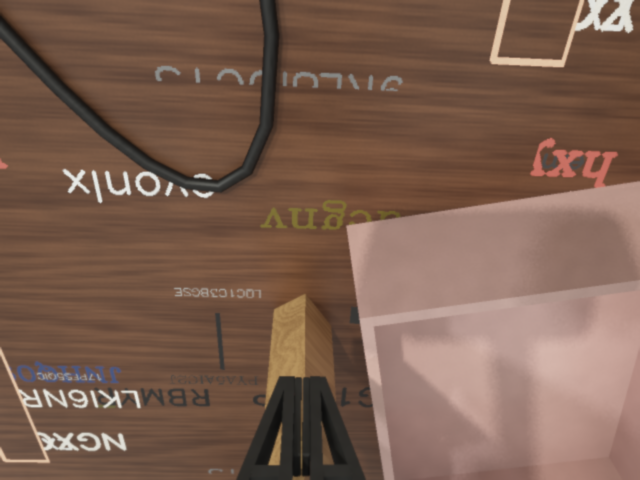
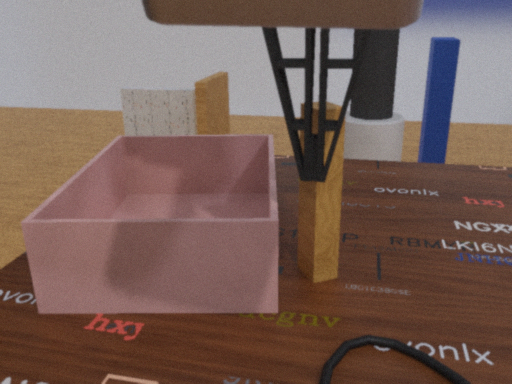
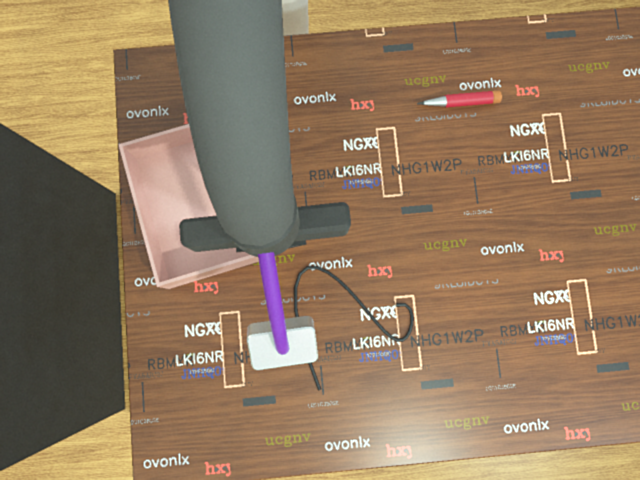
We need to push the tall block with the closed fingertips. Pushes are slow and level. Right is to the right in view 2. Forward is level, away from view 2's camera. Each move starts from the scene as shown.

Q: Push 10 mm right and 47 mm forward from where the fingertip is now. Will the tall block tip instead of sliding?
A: Yes.

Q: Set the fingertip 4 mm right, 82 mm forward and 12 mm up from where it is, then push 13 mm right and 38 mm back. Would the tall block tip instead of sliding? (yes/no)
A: yes

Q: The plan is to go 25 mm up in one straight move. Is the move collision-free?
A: Yes

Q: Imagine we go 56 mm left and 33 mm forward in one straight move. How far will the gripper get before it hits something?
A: All the way

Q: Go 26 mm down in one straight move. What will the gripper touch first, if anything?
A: Nothing
